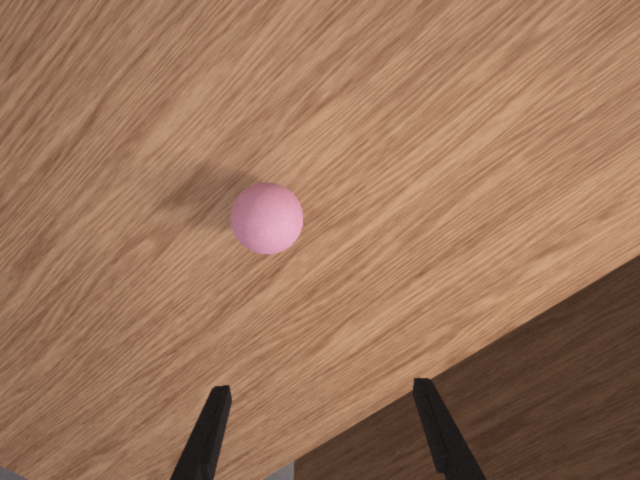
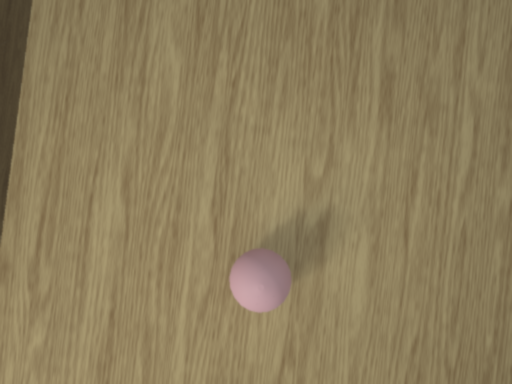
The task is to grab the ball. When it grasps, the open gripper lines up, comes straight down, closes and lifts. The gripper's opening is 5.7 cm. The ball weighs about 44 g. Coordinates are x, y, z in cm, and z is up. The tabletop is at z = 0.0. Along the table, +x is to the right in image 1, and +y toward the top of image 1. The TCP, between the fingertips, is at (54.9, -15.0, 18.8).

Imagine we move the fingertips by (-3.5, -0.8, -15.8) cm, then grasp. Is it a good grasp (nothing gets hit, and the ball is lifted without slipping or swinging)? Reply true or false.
true

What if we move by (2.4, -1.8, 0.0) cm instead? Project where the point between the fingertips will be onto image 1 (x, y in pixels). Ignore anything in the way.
(394, 426)

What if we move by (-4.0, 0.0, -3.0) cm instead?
(217, 328)

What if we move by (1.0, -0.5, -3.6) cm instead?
(343, 328)

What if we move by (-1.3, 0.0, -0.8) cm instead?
(283, 369)
